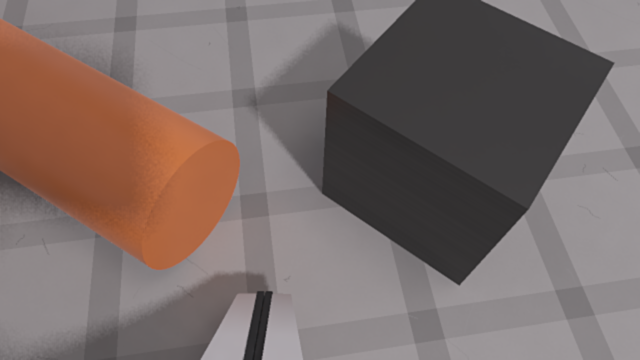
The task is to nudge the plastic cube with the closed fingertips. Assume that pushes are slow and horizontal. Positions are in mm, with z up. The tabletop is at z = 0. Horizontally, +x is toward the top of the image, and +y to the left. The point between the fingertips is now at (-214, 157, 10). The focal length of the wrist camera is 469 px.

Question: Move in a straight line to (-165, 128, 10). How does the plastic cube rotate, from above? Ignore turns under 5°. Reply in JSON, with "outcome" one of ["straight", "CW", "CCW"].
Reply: {"outcome": "CW"}
